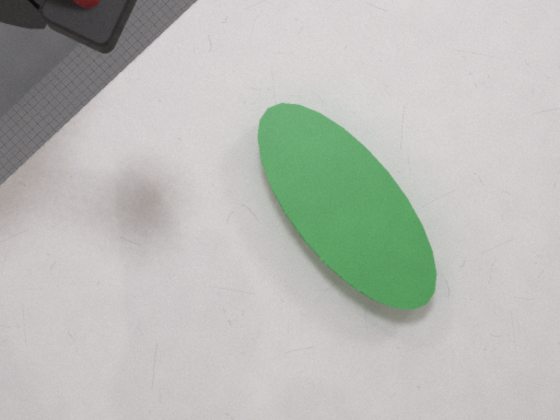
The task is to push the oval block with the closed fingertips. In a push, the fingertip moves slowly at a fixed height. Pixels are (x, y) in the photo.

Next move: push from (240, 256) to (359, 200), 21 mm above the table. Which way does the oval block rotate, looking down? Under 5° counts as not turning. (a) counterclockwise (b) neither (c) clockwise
b
